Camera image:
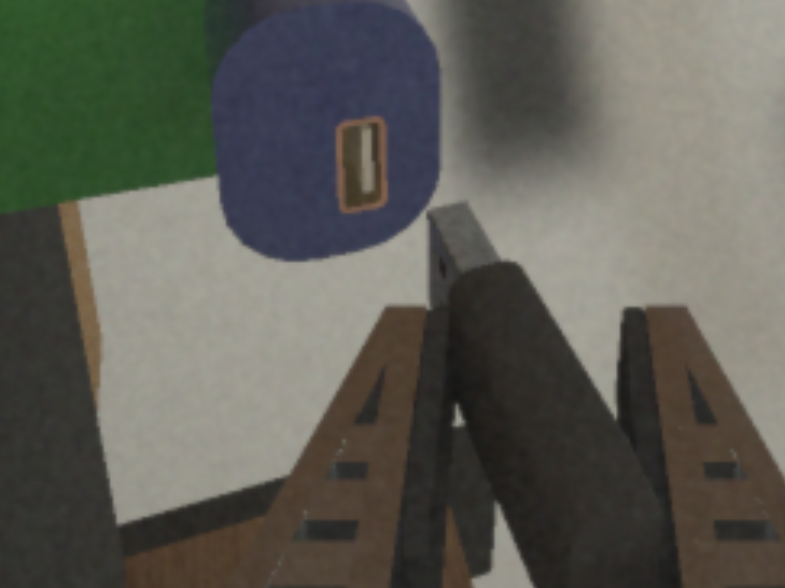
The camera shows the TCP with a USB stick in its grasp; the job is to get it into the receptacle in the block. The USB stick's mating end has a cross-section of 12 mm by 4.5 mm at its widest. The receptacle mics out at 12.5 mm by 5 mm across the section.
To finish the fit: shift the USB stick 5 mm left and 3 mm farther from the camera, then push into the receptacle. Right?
Yes. It's already straight, so go ahead.

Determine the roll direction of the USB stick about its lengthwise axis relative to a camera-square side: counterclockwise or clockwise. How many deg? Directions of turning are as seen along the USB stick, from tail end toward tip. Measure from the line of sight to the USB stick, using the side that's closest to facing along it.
22 degrees clockwise

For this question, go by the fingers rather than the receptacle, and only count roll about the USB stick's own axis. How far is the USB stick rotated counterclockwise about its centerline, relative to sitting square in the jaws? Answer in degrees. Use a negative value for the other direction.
-2
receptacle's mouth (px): (361, 165)
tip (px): (447, 251)
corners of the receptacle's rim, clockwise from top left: (341, 127), (379, 121), (381, 201), (344, 208)
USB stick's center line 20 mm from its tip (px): (515, 385)
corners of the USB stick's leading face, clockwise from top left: (426, 208), (466, 199), (466, 291), (427, 302)
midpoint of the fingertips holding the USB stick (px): (536, 348)

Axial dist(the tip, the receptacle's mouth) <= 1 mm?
no
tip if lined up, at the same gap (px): (409, 296)
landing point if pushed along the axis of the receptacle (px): (391, 129)
